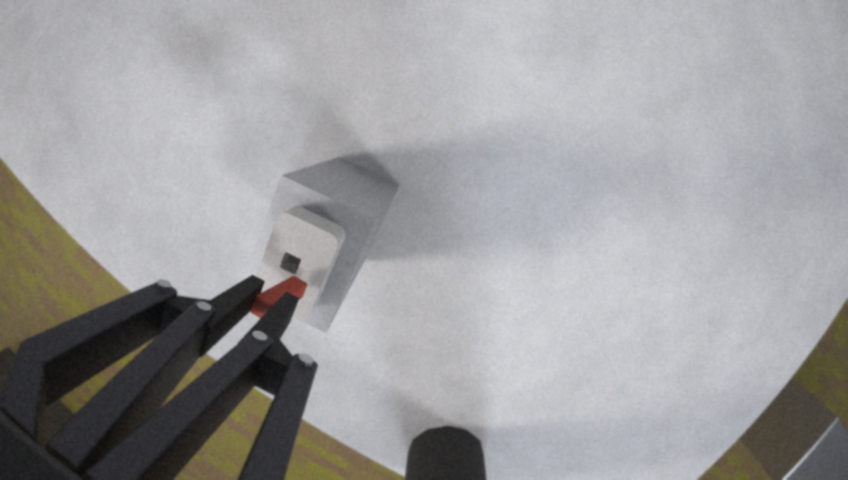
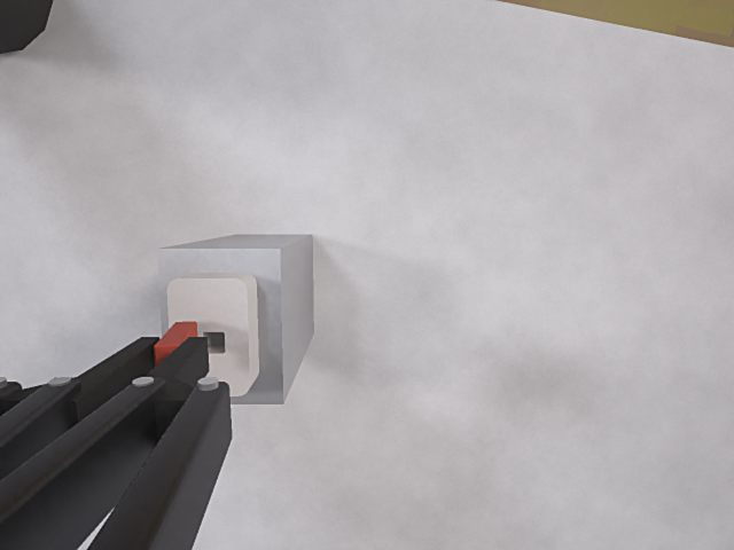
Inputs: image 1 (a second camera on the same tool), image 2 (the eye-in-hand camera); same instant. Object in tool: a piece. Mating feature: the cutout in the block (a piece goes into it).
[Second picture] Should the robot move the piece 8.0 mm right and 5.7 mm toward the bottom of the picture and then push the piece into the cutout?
Not yet. Tilt the piece's back end 10.0° left, pivoting on its tip. Then make that move, and slide it straight in.
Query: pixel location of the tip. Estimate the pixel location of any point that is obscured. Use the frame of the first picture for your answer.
(298, 286)
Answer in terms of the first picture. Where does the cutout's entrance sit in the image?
(290, 263)
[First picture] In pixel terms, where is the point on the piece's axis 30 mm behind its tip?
(263, 307)
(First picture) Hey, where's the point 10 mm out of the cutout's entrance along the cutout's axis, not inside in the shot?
(283, 270)
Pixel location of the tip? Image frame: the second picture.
(186, 331)
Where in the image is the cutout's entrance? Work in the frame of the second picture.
(213, 342)
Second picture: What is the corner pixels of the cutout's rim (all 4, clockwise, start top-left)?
(202, 332), (224, 332), (225, 353), (203, 353)
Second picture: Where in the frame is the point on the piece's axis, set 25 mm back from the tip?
(172, 350)
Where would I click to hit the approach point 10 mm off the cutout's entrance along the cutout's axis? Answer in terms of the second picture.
(205, 350)
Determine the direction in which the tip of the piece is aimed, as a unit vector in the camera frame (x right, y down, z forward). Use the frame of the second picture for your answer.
[-0.17, -0.13, 0.98]
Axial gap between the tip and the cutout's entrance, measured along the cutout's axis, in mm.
5.7 mm
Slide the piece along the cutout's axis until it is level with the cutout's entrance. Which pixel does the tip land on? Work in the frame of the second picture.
(191, 328)
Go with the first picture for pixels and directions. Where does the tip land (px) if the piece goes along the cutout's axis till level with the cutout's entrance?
(302, 281)
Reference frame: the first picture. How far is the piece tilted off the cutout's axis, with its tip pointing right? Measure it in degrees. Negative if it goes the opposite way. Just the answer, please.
8.9
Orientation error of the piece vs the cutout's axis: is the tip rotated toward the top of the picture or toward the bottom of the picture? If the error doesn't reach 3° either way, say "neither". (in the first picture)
down
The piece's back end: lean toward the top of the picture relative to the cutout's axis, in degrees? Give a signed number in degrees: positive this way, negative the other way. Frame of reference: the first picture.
4.7
